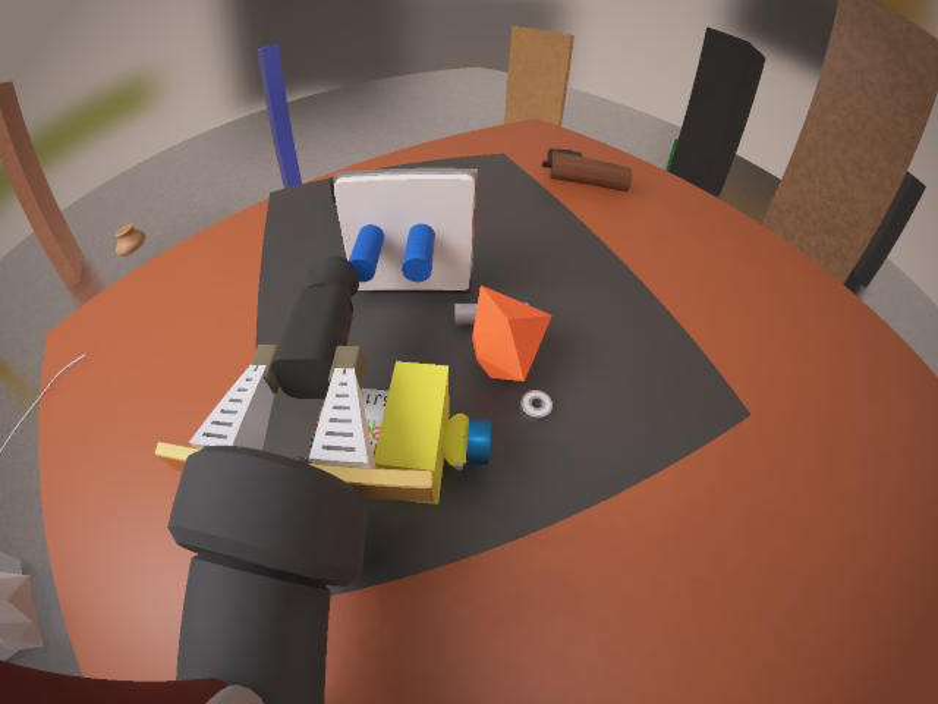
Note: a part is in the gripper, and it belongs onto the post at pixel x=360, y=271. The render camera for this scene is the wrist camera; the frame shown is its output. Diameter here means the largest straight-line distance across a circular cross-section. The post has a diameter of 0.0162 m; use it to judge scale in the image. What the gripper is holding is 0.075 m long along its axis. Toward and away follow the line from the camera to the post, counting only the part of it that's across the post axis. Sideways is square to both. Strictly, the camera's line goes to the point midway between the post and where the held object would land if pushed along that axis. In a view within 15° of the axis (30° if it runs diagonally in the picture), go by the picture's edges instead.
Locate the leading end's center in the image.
[336, 271]
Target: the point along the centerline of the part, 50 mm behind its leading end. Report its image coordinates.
[316, 336]
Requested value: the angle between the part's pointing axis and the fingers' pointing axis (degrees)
6°
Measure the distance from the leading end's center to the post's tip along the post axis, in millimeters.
0.9 mm
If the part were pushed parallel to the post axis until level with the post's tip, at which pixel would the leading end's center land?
[337, 270]
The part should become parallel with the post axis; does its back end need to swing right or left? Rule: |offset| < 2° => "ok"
ok
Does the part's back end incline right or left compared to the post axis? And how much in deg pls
right, 1°
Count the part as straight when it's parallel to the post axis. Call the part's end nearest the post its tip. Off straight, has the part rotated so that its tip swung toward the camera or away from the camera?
Away from the camera
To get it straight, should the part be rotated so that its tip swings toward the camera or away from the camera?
Toward the camera
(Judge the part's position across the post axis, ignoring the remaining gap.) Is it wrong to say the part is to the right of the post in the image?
Yes
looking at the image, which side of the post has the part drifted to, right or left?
left
